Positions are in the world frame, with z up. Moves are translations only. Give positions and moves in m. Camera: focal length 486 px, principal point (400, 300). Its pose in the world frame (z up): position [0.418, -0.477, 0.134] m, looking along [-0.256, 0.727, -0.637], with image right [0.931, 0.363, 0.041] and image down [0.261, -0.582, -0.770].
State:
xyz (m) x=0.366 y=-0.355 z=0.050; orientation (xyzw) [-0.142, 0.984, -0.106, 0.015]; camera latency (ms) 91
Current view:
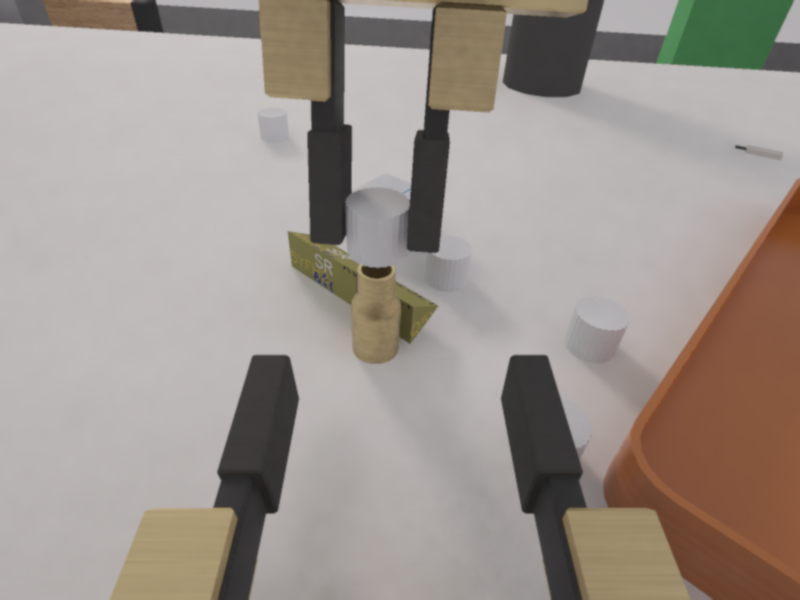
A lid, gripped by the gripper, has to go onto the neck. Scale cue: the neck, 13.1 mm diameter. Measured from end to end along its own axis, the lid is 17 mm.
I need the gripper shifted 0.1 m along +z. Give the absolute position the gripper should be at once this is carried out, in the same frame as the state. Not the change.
x=0.366 y=-0.355 z=0.150

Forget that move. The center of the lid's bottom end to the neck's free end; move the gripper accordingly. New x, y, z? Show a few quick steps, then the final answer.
Now at x=0.366 y=-0.355 z=0.050
Move by x=0.000 y=0.001 z=-0.008
x: 0.366 + 0.000 = 0.366
y: -0.355 + 0.001 = -0.354
z: 0.050 - 0.008 = 0.042
Final answer: x=0.366 y=-0.354 z=0.042
